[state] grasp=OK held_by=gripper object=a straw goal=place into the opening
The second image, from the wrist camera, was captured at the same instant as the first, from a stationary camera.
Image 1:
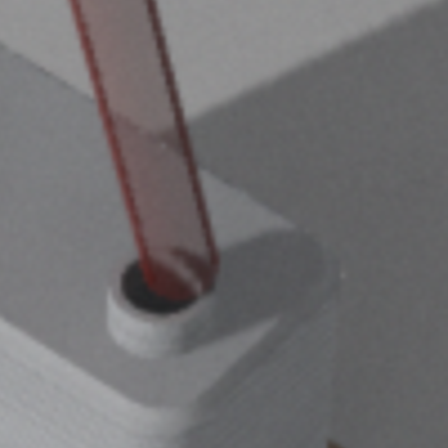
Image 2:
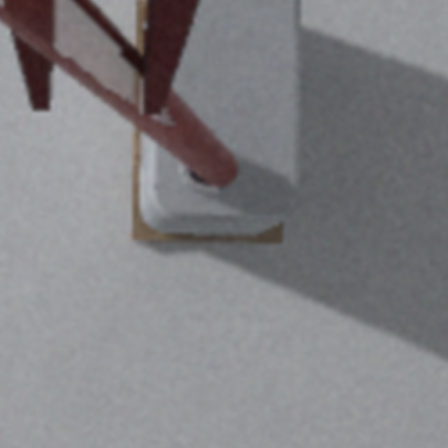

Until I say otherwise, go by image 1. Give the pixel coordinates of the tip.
[181, 266]
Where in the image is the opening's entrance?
[161, 284]
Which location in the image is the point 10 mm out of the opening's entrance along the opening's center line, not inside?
[163, 225]
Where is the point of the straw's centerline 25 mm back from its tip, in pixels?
[152, 155]
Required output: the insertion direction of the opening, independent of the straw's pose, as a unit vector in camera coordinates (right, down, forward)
[-0.06, 0.65, 0.76]
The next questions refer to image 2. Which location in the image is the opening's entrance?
[207, 165]
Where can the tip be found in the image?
[219, 168]
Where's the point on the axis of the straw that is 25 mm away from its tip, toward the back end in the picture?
[202, 152]
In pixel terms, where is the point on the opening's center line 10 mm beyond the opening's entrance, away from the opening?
[212, 159]
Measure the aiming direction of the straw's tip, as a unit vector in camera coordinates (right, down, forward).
[0.27, 0.15, 0.95]
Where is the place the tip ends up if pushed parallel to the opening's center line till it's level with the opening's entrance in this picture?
[219, 169]
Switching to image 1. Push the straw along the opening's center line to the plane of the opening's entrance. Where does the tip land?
[181, 273]
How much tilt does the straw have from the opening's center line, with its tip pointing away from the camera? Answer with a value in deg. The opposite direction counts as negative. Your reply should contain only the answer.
12
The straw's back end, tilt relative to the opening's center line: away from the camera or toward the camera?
Toward
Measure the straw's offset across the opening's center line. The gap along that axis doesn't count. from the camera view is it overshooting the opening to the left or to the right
to the right
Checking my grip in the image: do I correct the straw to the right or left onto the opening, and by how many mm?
Left, 2.2 mm
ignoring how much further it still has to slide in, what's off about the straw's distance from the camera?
it's too far
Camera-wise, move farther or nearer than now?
Nearer
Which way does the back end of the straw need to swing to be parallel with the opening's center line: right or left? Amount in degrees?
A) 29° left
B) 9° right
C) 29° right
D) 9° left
B
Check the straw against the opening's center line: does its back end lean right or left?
Left
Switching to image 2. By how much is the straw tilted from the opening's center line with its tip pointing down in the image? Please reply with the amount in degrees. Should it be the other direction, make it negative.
0
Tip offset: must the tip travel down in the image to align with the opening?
No
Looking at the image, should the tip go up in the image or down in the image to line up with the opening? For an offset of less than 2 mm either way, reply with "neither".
neither
